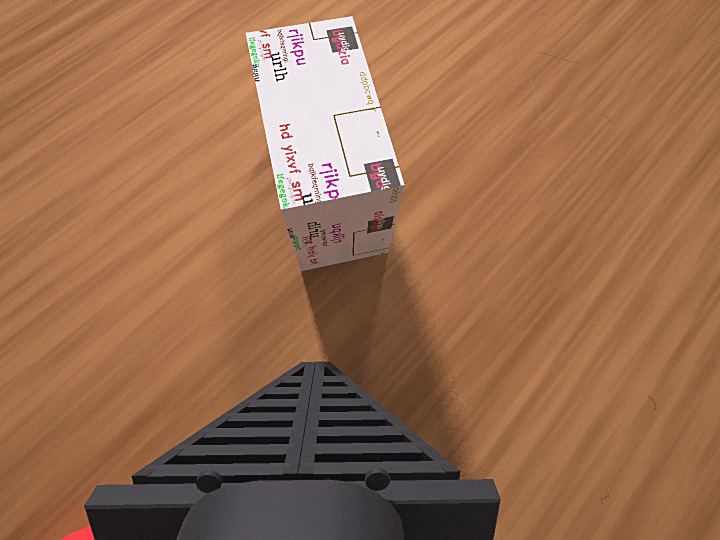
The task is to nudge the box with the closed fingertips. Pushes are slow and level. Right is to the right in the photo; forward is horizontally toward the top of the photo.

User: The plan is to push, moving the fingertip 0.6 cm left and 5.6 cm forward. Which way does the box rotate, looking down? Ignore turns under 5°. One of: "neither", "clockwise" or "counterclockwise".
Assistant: clockwise

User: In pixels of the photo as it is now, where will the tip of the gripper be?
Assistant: [304, 219]

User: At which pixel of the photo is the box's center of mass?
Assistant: [324, 154]
